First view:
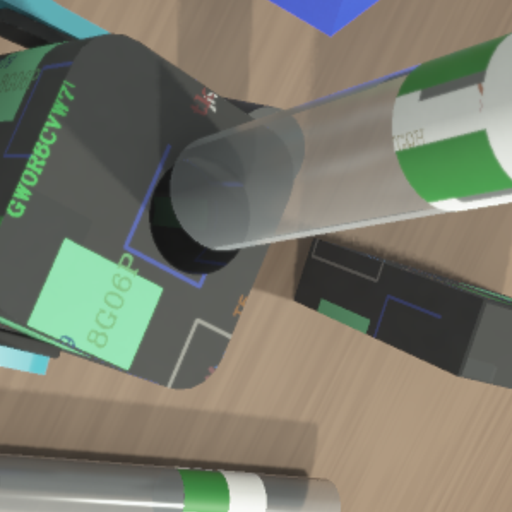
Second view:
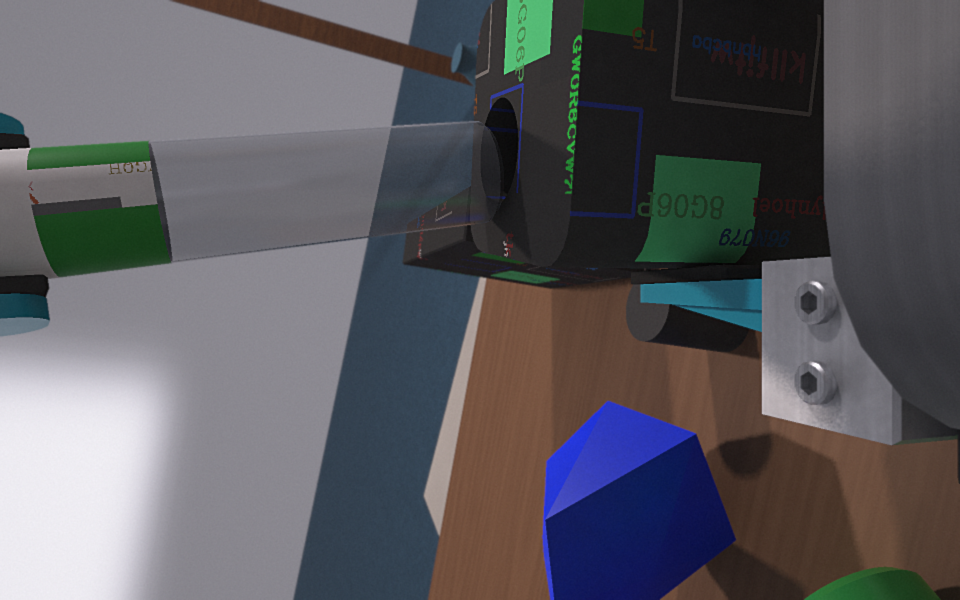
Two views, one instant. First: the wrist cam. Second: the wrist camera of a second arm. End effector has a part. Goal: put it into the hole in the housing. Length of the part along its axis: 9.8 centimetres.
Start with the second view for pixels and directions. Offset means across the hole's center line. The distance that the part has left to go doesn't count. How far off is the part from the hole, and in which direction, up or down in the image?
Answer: 3.5 mm down
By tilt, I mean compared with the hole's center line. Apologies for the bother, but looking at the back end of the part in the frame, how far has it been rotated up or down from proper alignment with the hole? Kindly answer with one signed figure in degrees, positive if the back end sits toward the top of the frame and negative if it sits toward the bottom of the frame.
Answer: -8°
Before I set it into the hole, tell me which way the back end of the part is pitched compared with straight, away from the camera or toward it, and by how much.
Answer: Toward the camera by 4°
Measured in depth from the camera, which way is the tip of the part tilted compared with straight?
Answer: Away from the camera
